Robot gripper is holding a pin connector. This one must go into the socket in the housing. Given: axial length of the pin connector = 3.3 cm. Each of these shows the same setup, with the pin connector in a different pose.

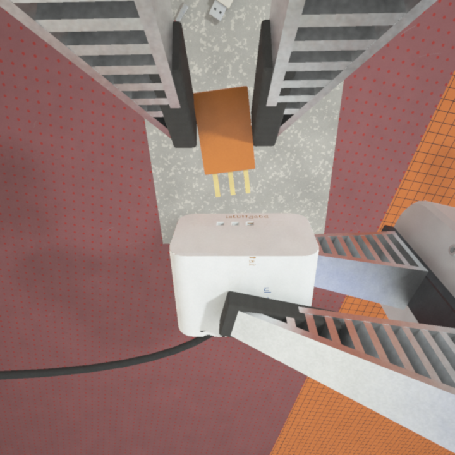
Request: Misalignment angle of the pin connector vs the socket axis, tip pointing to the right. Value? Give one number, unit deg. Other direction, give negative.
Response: 6

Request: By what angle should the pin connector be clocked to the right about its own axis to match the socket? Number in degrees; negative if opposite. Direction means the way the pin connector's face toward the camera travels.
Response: -2

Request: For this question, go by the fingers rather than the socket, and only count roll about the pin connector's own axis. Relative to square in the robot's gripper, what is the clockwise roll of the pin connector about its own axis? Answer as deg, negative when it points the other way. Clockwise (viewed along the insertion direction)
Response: 0
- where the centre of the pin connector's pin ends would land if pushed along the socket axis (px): (233, 220)

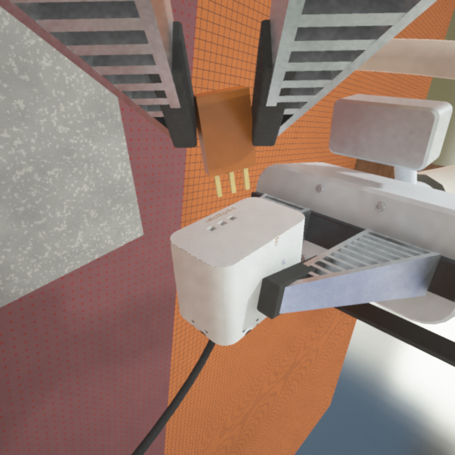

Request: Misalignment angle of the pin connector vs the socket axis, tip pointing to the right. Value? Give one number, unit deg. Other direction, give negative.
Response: 6

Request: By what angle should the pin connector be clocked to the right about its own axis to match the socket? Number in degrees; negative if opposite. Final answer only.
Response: 27

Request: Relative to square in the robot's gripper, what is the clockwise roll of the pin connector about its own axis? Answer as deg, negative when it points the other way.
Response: -18
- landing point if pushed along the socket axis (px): (234, 220)

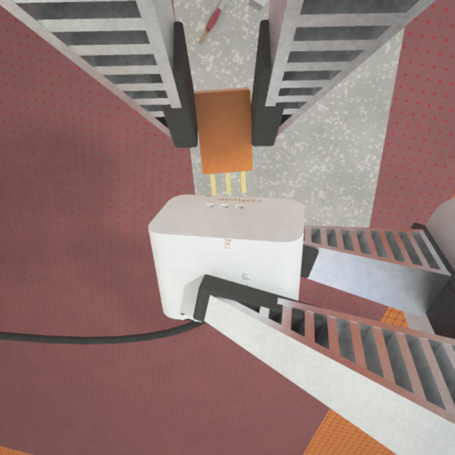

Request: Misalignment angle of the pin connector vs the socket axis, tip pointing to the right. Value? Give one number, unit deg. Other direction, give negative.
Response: 1

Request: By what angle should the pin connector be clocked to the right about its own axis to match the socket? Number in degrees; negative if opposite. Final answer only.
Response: -15

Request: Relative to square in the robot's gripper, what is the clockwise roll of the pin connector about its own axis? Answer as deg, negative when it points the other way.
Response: -3
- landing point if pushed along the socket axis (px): (229, 197)
